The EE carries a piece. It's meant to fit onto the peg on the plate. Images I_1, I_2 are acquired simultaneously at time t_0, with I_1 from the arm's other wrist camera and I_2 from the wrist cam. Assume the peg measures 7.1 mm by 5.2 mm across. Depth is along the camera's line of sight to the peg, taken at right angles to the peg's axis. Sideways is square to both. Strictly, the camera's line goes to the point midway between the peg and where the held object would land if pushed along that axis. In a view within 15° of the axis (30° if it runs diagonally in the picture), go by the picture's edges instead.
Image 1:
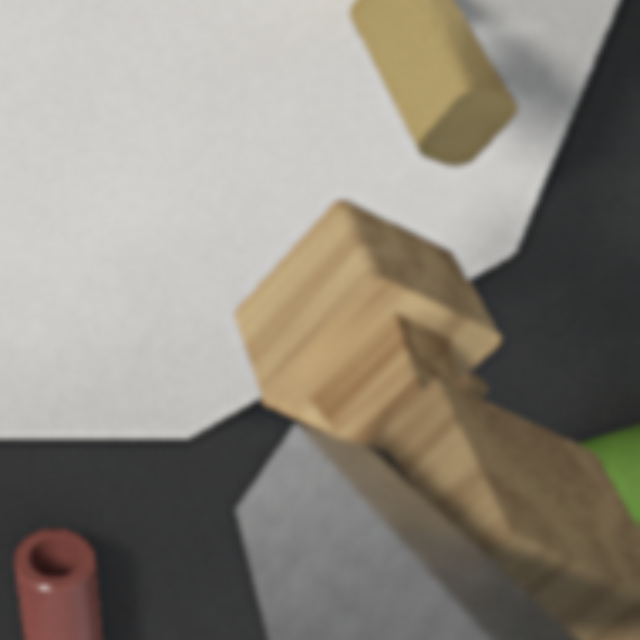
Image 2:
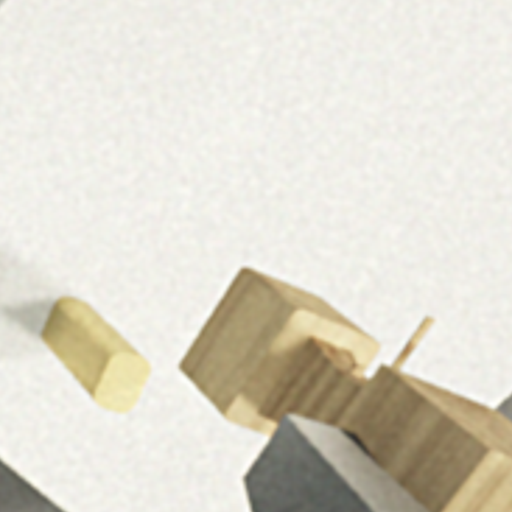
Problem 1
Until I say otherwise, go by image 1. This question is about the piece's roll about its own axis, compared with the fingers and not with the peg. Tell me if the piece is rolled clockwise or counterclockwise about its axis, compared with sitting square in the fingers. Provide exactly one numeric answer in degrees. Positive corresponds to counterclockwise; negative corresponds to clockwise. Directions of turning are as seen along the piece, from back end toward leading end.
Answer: -5
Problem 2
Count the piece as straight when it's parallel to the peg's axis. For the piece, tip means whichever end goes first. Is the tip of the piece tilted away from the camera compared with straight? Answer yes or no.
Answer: yes
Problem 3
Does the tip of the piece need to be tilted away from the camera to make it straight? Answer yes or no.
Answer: no
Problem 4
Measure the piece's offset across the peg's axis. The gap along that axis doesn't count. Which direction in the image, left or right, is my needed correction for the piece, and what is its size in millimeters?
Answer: Right, 12.6 mm
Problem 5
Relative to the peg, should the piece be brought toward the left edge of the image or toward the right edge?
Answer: It should be brought toward the right edge.
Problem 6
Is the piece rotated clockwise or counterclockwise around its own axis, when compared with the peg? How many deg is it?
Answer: Clockwise, 5 degrees
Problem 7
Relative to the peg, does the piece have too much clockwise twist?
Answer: Yes.
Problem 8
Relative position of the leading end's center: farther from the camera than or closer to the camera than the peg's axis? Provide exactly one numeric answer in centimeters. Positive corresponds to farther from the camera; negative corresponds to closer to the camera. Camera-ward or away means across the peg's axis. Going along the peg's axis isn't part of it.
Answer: 0.21
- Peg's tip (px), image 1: (467, 128)
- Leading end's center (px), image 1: (340, 283)
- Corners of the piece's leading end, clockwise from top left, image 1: (338, 192), (458, 251), (343, 367), (227, 313)
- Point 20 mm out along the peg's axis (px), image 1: (563, 303)
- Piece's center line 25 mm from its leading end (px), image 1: (438, 504)
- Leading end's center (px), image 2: (248, 332)
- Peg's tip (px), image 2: (123, 383)
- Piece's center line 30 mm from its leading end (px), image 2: (427, 495)
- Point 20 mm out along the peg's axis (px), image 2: (200, 464)
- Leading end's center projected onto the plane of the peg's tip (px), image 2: (212, 304)
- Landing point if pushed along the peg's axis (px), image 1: (312, 214)
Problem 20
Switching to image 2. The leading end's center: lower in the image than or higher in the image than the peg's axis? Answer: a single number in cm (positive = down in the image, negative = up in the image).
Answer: -1.28
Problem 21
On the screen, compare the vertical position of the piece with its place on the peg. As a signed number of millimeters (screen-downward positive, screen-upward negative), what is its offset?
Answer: -12.8 mm
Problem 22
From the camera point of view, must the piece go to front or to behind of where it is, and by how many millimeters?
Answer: To front, 0.9 mm
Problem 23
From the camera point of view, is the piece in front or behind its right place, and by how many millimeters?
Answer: Behind, 0.9 mm
